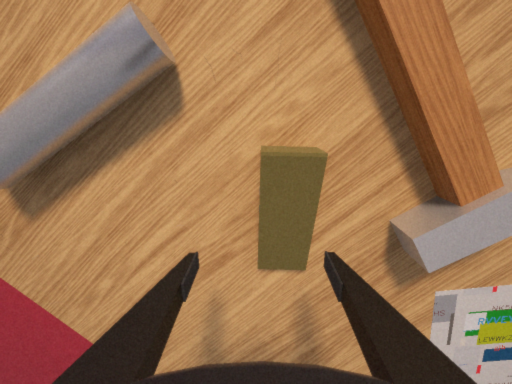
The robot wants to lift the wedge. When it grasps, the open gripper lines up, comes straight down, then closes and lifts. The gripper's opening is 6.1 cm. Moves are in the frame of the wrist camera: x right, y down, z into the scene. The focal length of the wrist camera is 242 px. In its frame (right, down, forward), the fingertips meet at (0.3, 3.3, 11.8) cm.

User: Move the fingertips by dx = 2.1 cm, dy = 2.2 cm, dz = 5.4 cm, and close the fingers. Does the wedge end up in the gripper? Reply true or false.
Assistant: false

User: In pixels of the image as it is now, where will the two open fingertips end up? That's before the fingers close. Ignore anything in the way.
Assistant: (245, 268) and (331, 268)

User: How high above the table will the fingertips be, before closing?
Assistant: 0.9 cm

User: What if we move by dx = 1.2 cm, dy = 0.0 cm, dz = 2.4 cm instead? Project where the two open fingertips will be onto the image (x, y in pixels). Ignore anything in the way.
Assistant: (228, 247) and (333, 247)

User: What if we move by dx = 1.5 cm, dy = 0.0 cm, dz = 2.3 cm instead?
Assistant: (234, 248) and (339, 247)

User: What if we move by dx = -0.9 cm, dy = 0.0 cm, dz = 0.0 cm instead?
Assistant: (181, 259) and (306, 258)

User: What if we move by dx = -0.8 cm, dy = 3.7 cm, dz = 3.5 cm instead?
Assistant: (199, 301) and (295, 301)

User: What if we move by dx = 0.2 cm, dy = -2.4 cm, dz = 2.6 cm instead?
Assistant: (213, 207) and (315, 206)

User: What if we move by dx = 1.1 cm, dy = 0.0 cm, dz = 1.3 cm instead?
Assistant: (225, 252) and (338, 252)

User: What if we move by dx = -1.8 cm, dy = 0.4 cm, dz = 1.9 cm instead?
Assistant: (175, 256) and (282, 256)
